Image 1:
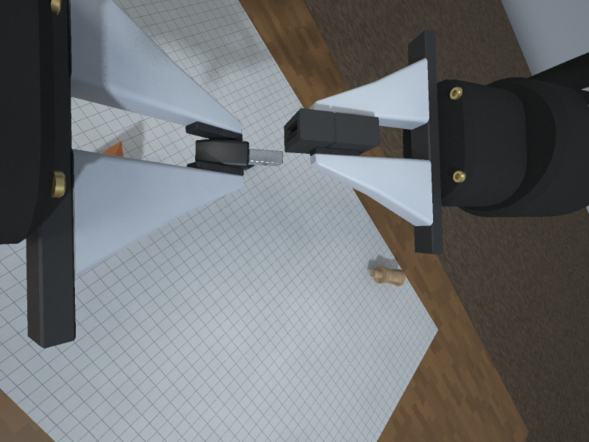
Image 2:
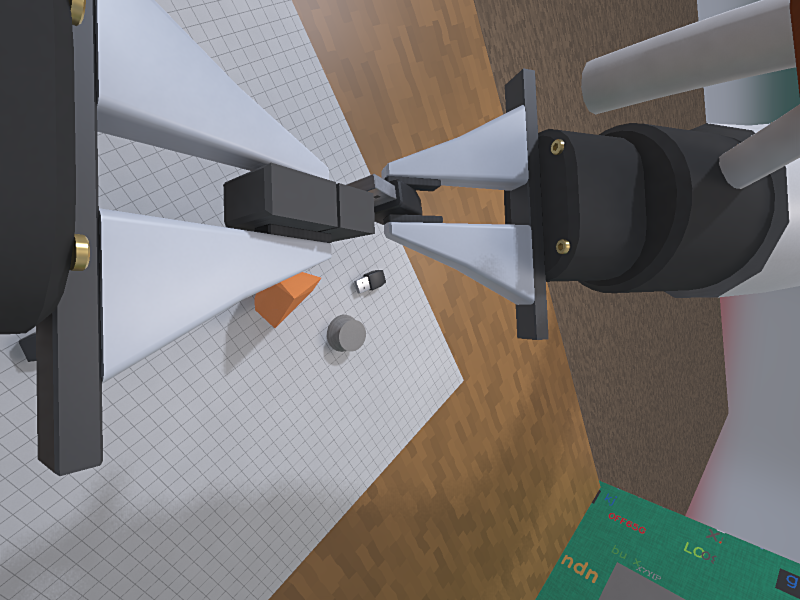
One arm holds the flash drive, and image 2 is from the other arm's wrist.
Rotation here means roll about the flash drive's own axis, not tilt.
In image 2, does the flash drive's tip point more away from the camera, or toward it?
toward
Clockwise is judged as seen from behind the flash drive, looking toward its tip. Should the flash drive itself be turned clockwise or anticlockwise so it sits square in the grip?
anticlockwise
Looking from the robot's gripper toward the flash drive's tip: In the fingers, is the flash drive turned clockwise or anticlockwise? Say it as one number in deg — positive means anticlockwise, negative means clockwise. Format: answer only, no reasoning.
-7.3
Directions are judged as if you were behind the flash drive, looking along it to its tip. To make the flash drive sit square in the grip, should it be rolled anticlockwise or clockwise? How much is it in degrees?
7.3° anticlockwise
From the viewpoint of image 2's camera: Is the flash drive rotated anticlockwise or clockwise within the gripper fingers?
anticlockwise
